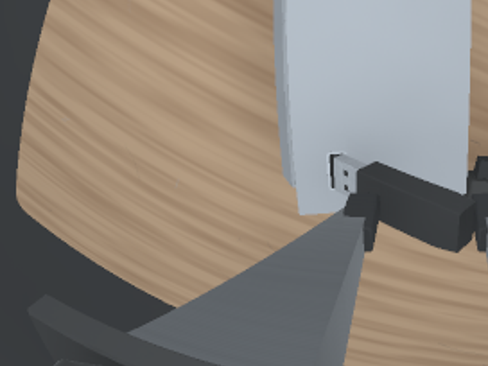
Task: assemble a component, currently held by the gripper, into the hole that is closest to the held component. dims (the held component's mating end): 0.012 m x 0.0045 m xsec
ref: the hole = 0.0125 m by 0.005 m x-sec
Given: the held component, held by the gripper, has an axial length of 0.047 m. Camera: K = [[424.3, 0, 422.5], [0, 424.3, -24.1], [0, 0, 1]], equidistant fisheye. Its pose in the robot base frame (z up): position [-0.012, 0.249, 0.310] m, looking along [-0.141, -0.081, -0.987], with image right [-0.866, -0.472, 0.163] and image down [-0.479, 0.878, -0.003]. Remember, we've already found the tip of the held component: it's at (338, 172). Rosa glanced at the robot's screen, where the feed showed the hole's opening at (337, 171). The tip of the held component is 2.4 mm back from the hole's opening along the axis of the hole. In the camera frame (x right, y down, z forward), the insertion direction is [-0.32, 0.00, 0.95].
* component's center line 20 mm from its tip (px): (386, 194)
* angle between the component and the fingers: 54 degrees
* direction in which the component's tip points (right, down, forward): [-0.80, -0.05, 0.59]
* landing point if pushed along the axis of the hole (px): (337, 168)
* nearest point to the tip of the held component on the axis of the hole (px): (339, 174)

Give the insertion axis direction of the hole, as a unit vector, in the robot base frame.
[0.15, 0.08, -0.99]

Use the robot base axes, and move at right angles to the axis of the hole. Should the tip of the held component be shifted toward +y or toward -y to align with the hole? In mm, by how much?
0.8 mm +y

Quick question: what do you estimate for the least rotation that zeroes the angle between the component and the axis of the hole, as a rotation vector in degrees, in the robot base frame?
[-14, 32, 0]

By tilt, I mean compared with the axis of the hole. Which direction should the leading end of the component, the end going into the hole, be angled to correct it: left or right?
right

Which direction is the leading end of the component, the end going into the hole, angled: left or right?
left

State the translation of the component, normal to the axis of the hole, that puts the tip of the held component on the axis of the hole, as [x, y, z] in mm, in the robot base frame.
[-0.5, 0.8, 0.0]

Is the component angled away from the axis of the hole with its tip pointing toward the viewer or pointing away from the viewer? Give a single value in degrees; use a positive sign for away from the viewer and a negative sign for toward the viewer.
-12

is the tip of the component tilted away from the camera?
no
